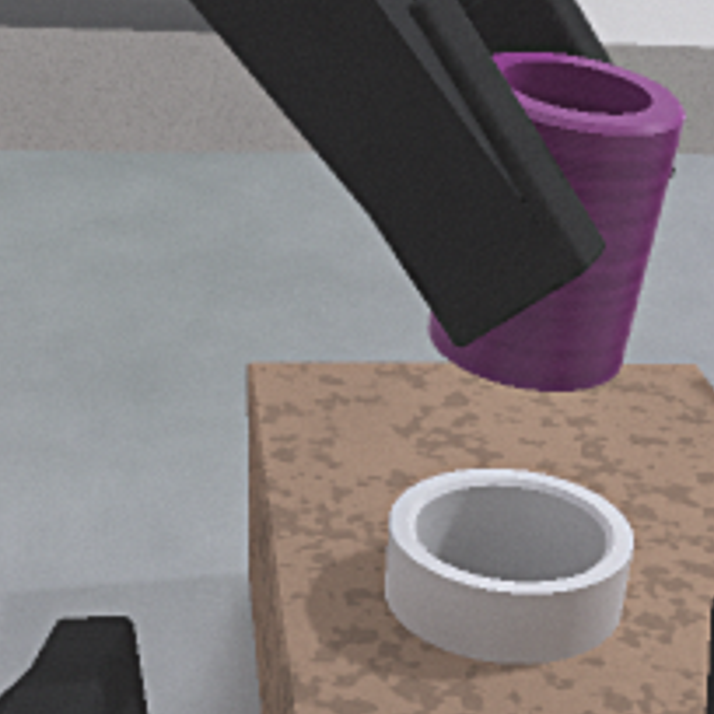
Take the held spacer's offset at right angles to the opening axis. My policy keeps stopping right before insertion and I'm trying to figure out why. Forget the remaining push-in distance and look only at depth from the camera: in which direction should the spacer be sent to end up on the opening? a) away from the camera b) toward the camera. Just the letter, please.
a
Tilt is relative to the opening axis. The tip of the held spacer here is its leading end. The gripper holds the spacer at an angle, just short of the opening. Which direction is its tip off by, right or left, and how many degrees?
Left, 4 degrees
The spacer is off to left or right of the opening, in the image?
Left
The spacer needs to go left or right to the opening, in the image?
Right
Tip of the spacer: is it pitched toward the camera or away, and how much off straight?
Away, 4°
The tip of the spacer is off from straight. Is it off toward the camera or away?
away
